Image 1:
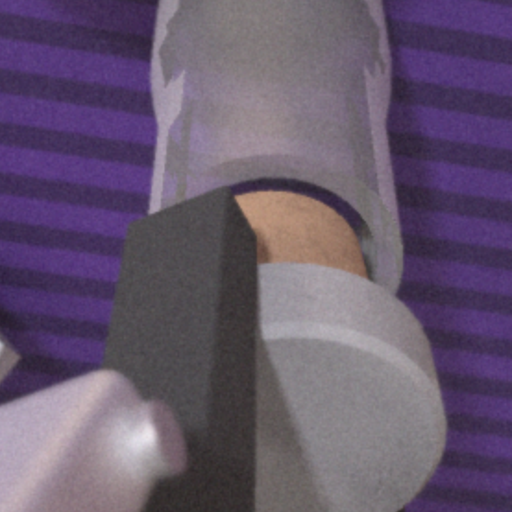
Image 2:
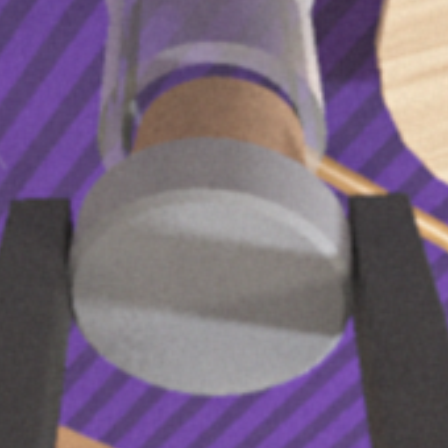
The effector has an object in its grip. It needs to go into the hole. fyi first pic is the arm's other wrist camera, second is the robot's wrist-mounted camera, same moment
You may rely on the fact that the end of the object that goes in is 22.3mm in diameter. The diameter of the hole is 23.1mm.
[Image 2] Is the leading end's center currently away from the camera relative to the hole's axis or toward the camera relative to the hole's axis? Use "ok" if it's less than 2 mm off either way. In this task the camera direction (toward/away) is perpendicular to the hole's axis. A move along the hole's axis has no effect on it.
ok

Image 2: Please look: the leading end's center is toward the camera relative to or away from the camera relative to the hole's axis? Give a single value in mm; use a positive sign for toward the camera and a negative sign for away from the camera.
0.3

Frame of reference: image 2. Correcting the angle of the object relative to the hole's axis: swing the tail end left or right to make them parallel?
right

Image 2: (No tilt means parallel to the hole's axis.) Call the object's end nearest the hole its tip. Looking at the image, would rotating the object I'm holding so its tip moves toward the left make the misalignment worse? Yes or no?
No

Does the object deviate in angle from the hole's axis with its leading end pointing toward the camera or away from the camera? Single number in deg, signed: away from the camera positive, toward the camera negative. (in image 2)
-2

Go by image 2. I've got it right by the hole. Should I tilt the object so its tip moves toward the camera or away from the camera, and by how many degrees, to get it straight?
Tip away from the camera, 2°
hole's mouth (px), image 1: [273, 264]
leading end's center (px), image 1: [267, 268]
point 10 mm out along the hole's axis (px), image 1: [274, 320]
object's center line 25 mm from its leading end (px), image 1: [281, 430]
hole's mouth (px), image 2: [211, 139]
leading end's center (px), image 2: [220, 146]
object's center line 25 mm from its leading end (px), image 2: [209, 286]
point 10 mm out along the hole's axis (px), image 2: [212, 188]
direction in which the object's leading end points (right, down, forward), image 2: [0.07, -0.64, 0.77]
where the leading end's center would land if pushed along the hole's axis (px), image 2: [220, 137]
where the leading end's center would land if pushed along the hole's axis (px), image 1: [266, 258]

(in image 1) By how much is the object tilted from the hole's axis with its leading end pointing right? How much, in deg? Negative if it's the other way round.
-3

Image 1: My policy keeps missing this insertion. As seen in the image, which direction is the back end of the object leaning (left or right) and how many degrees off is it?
Right, 3 degrees
